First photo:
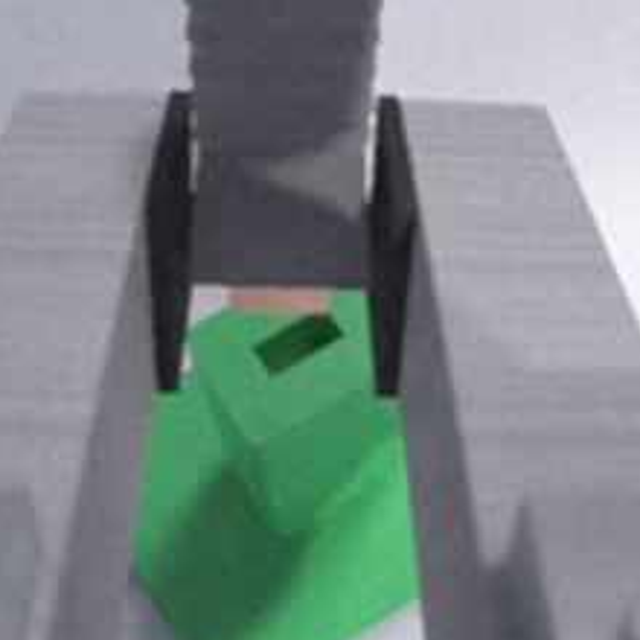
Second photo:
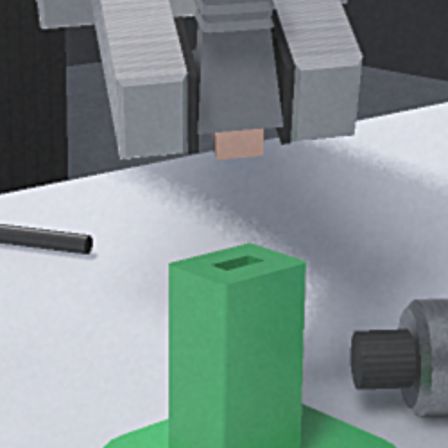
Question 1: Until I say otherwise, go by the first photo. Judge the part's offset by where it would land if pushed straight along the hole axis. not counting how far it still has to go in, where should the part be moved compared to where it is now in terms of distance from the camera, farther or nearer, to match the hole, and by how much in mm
farther, 4 mm

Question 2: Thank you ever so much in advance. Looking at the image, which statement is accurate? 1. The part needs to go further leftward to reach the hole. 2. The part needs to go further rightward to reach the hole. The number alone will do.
2

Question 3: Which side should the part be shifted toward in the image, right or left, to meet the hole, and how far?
Right, 1 mm

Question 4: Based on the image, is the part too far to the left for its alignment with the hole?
Yes

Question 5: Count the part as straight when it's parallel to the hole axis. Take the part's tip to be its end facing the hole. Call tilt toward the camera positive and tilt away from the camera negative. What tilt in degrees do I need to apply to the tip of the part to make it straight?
-8°

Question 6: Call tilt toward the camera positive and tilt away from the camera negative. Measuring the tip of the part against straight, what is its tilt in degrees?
+8°

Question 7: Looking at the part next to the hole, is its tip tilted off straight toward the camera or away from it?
Its tip is tilted off toward the camera.

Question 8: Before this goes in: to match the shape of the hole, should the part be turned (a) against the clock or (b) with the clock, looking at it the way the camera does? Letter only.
a

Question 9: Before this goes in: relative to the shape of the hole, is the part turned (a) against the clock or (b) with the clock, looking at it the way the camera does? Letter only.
b

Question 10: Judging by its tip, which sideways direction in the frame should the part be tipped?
Right

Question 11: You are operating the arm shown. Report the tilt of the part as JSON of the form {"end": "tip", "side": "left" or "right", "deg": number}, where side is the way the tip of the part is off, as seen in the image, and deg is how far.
{"end": "tip", "side": "left", "deg": 5}
